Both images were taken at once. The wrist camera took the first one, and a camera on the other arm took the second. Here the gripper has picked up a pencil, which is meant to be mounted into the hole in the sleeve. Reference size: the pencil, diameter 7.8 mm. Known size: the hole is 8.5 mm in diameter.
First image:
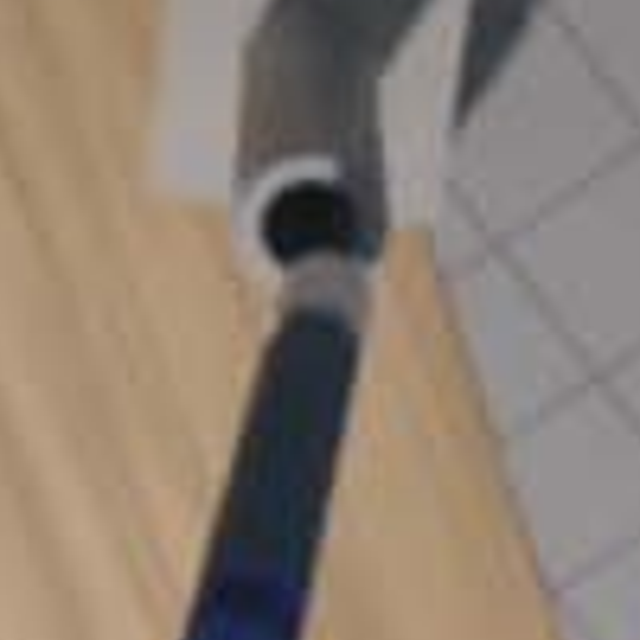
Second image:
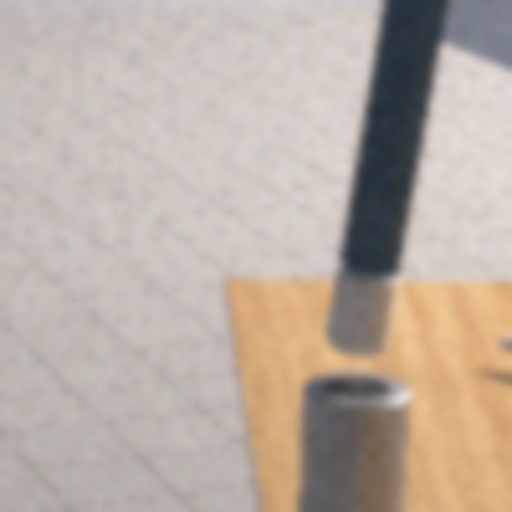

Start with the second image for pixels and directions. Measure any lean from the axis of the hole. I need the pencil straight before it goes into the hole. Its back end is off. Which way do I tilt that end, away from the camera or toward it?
Toward the camera.
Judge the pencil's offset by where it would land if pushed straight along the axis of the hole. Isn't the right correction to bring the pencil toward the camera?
Yes
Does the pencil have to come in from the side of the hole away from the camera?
Yes
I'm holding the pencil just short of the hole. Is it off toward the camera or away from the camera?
It's off away from the camera.
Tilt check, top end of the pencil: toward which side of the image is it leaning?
Right
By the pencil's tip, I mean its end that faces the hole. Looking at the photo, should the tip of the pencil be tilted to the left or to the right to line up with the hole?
To the right.
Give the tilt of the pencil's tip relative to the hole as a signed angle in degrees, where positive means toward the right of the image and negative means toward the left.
-8°
